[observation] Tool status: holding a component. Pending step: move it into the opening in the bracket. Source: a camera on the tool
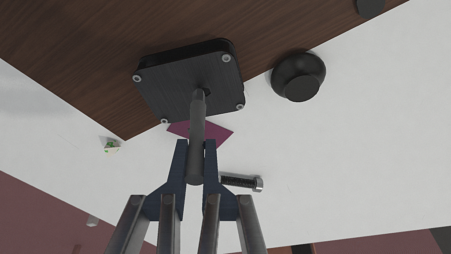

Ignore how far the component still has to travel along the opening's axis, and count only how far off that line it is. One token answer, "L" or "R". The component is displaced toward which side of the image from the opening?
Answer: L

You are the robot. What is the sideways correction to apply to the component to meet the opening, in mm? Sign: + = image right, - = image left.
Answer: +4.5 mm

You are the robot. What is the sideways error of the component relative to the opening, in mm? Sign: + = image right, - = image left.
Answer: -4.5 mm

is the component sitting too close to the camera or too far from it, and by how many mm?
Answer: too close to the camera, 2.4 mm

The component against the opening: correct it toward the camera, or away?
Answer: away

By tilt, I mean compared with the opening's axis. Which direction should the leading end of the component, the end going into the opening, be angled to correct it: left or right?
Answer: right

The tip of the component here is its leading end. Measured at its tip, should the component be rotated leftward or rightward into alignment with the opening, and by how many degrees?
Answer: Rightward, 2°
